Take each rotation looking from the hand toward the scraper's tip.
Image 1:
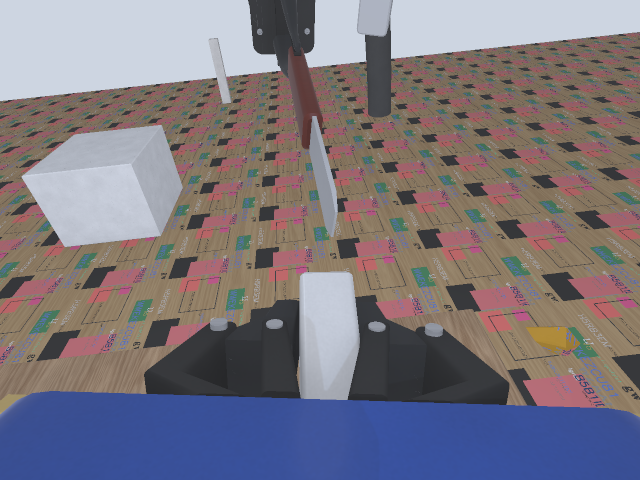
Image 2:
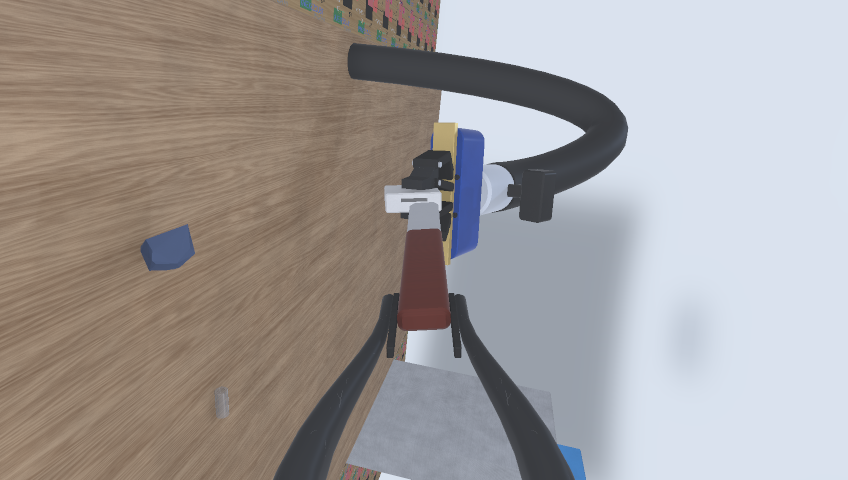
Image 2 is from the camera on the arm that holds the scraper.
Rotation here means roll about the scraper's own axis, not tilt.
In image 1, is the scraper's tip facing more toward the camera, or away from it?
Toward
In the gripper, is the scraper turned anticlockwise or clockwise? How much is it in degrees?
Anticlockwise, 3°
